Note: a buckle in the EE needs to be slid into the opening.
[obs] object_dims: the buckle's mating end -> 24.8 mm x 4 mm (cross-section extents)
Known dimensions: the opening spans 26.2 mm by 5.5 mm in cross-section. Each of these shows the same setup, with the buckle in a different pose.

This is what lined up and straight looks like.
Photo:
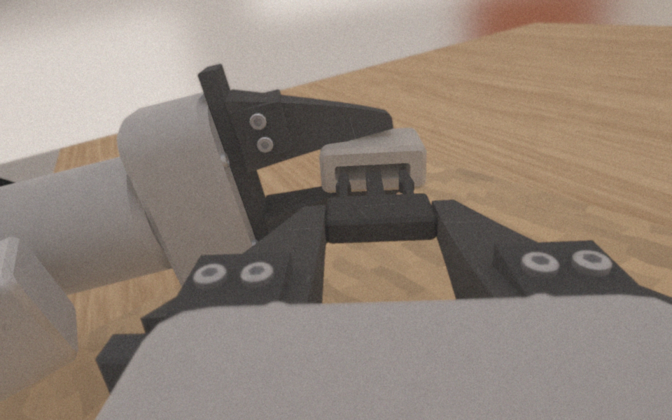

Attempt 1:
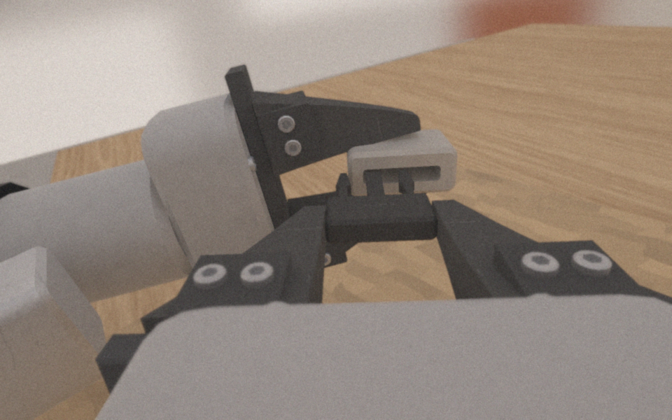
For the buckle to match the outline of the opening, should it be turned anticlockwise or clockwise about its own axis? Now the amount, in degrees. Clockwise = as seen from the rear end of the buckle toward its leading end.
0.0°
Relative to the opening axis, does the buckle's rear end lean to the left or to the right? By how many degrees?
1.0° left
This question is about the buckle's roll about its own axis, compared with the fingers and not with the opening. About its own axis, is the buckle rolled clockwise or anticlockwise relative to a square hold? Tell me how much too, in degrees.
0.0°

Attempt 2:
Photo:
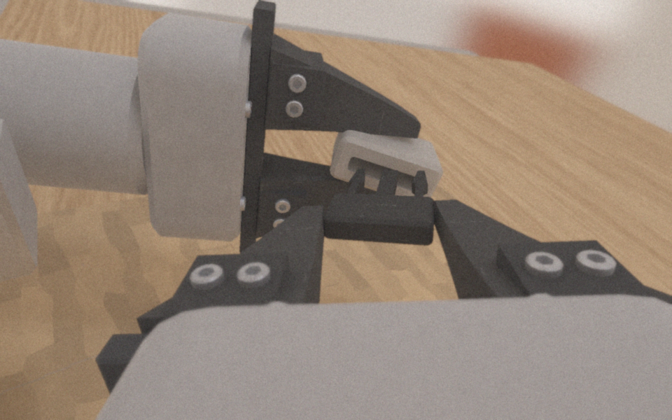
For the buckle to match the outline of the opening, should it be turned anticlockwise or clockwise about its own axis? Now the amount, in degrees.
22.2° clockwise
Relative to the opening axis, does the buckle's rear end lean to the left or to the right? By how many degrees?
8.9° left
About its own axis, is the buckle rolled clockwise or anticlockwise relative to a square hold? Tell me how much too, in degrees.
0.3° clockwise
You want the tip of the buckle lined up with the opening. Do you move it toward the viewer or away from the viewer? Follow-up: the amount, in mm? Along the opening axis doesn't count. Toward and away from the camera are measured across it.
0.6 mm away

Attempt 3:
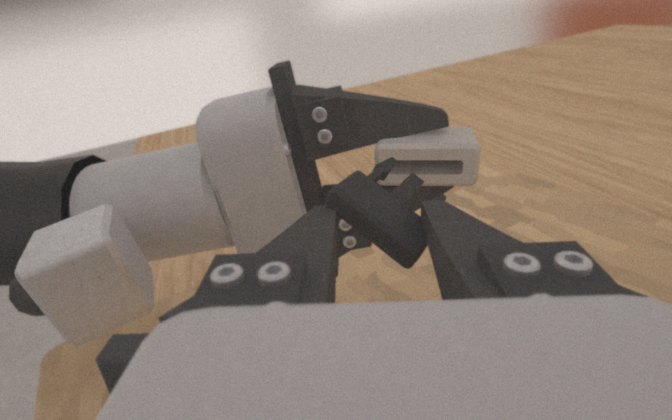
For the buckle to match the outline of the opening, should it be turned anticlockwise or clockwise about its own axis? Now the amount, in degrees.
31.9° anticlockwise
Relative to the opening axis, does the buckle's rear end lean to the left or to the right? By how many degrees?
18.3° left
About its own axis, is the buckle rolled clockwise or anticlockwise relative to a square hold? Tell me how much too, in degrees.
32.4° clockwise
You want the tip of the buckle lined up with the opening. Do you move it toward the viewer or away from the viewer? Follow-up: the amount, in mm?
0.8 mm away

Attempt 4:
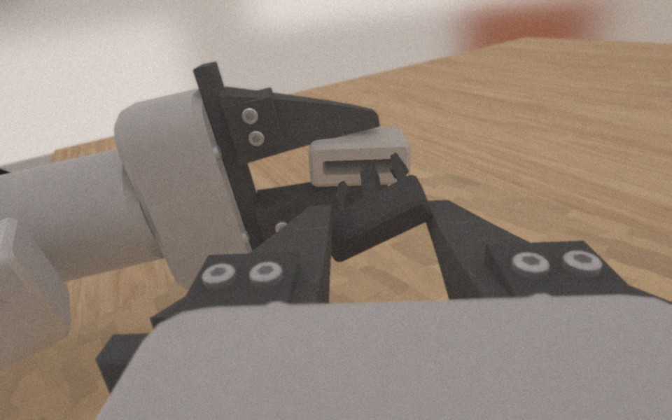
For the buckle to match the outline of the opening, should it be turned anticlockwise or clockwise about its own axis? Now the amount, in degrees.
28.5° clockwise
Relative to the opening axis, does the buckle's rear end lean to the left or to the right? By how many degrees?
0.0°
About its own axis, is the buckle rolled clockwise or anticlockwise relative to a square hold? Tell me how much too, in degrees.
27.3° anticlockwise
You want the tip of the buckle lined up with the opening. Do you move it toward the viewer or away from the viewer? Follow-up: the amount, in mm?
1.4 mm away
